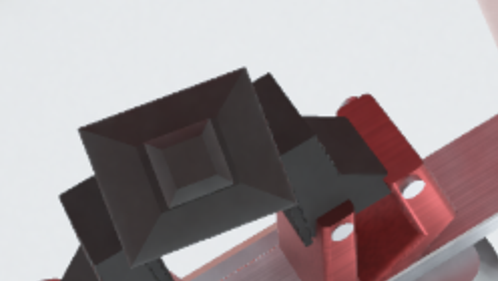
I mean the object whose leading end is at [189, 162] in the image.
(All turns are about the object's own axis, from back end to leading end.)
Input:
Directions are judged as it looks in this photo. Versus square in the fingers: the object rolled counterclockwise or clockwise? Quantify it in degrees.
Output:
Clockwise, 10 degrees
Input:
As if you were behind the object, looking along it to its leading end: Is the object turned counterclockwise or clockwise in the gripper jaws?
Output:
Counterclockwise
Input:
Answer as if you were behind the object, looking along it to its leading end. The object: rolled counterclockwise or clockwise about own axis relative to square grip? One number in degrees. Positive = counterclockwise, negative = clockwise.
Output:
10
